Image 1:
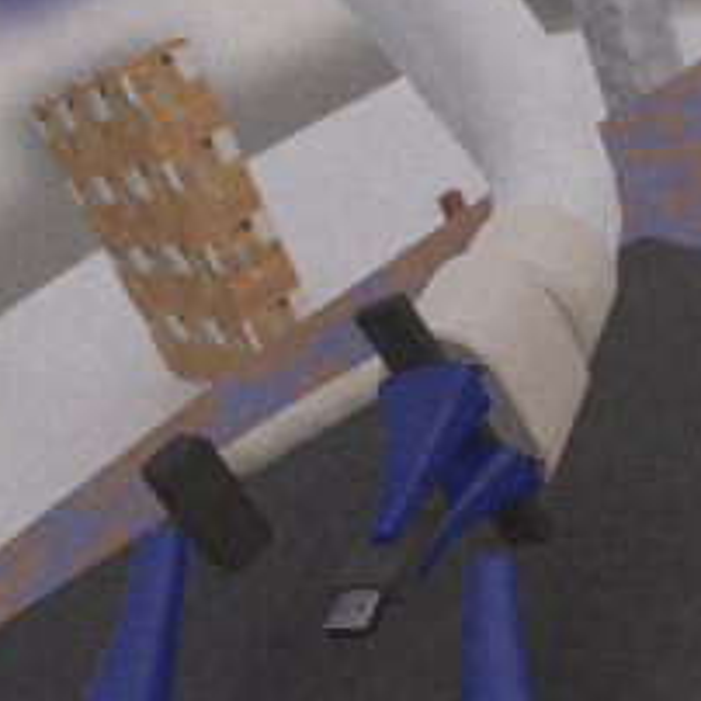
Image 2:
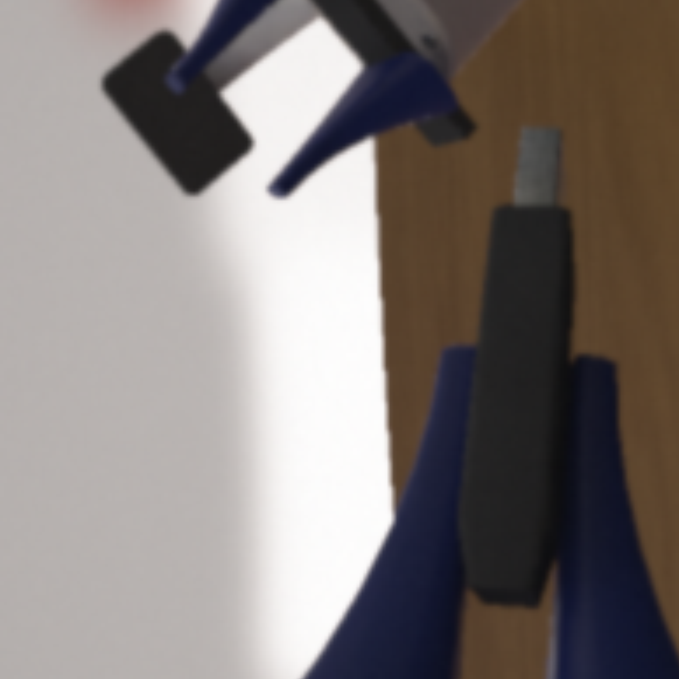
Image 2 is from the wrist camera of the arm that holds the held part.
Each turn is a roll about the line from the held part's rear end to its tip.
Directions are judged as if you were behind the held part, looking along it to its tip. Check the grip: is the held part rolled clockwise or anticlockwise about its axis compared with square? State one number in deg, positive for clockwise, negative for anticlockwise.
-6
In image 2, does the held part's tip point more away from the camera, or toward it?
Away
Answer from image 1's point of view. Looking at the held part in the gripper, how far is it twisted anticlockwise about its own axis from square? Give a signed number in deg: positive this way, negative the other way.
-6
